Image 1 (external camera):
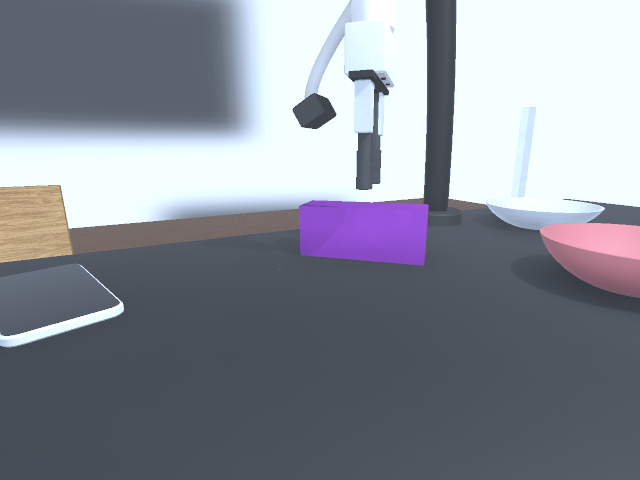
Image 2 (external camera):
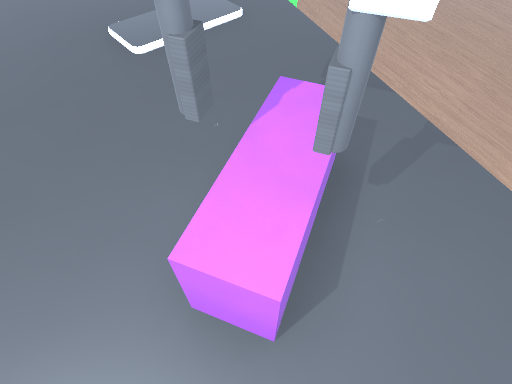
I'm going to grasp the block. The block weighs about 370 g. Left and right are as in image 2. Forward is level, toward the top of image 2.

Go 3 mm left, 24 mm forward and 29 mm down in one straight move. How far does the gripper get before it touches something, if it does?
About 30 mm
